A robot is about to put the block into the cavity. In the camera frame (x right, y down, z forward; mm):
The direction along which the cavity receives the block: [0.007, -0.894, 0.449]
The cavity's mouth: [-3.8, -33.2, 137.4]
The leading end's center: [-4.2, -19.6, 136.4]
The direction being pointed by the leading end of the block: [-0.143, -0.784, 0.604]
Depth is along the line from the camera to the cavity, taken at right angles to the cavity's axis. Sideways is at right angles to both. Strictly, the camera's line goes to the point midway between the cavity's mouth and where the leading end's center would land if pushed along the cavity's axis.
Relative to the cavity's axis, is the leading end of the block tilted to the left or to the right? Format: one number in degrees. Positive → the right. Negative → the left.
-8.2
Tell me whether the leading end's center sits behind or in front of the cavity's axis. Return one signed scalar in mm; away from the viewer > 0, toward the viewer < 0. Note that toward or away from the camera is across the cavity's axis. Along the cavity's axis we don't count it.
5
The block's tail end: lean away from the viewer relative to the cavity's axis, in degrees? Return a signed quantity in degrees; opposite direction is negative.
-11.3
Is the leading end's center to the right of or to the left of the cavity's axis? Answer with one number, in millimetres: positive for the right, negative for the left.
0
